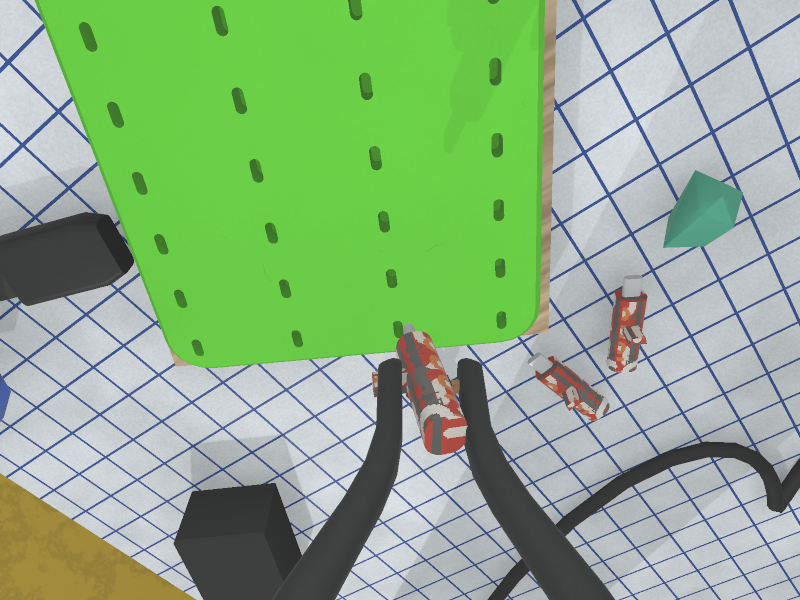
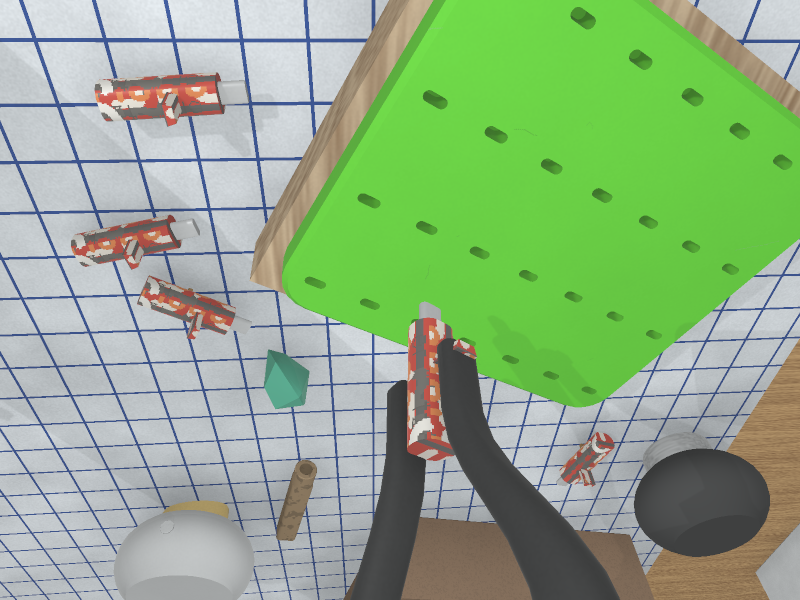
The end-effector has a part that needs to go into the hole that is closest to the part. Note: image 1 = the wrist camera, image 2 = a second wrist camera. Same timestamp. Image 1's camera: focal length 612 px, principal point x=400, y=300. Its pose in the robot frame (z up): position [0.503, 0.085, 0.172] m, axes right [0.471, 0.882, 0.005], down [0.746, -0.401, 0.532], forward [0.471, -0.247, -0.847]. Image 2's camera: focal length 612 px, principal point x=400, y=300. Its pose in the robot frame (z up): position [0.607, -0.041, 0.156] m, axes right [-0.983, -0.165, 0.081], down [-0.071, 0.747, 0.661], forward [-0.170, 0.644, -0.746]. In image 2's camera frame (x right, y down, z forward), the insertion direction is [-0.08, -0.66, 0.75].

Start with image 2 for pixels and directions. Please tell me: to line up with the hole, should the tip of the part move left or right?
Right

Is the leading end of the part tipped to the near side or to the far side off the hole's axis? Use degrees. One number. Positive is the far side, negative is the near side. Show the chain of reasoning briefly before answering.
If it were straight, the part would be seen about 43° from end-on
It's seen about 51° from end-on
Its tail end leans 51 - 43 = 8° to the far side, so its leading end points to the near side
So: -8

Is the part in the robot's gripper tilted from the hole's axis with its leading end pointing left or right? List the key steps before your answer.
Leading end at x=430, y=307
30 mm back along its center line: x=432, y=428
If it were straight, that would be at x=448, y=413
The difference has a component of 19.3 px left
At about 5.2 px/mm, that's 19.3 / 5.2 = 3.7 mm
Its tail end leans asin(3.7 / 30) = 7° that way, so its leading end points right
So: Right

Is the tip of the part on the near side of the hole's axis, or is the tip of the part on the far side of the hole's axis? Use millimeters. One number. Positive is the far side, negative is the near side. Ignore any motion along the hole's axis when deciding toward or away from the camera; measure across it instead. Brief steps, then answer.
Image 2: leading end at x=430, y=307, hole at x=426, y=228
Image 1: leading end at x=408, y=333, hole at x=391, y=278
Let g be the gap along the axis, d the offset away from image 2's camera, and s the offset to the right in image 2
s ≈ -2.7 mm
In image 2 it looks 17.7 mm out along the axis: 0.58 g + 0.81 d + 0.01 s = 17.7
In image 1 it looks 12.7 mm out along the axis: 0.5 g - 0.65 d - 0.57 s = 12.7
Solving: g = 26.3 mm, d = 3.1 mm
So: 3.1

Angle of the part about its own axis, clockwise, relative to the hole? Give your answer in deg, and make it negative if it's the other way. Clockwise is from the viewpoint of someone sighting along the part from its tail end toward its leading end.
6
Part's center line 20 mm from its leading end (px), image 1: x=427, y=386
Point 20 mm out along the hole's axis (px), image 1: x=391, y=320
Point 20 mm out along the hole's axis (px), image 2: x=436, y=278
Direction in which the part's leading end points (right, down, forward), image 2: [0.02, -0.77, 0.63]
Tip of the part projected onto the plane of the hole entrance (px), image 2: x=418, y=239
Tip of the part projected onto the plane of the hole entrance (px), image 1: x=406, y=277
